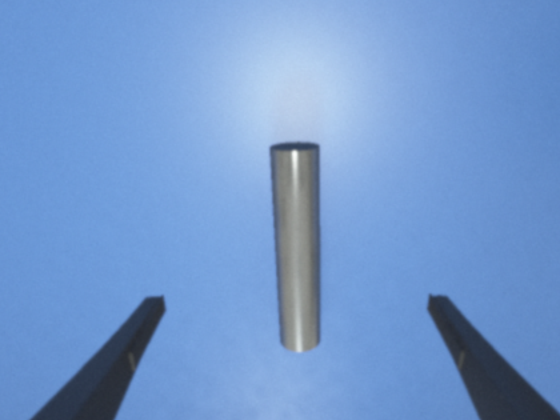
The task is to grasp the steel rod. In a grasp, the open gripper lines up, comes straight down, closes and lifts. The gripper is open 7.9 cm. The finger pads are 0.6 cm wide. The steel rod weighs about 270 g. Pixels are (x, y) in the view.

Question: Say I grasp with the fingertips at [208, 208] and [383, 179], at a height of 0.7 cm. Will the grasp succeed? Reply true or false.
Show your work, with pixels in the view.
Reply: Way in: clear.
The fingers overlap it by 1.4 cm from their tips.
Width at the pads: 2.1 cm
Once gripped, the pads press on it about 5° from head-on.
Weight: about 270 g
Center of mass: [297, 253], 2.8 cm horizontally from the middle of where it's gripped
The pads can hold that.
Answer: true
